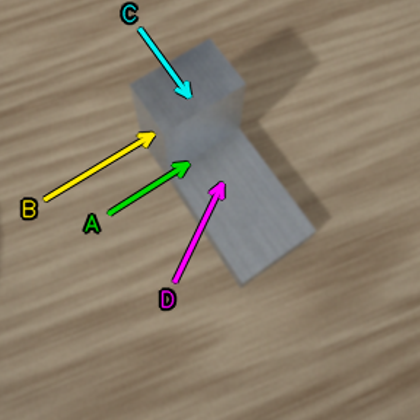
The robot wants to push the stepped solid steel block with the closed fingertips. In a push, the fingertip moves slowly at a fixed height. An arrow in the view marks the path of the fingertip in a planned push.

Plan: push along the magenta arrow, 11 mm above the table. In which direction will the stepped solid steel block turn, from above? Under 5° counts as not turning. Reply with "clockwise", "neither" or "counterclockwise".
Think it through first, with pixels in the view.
The push goes from (175, 281) to (221, 184).
In the view, it goes mostly up.
The center of mass is at (206, 146). Projected to the push's height, it's at (206, 154).
The push's line passes right of the center of mass.
Pushing up, right of the center of mass, turns it counterclockwise.
Answer: counterclockwise
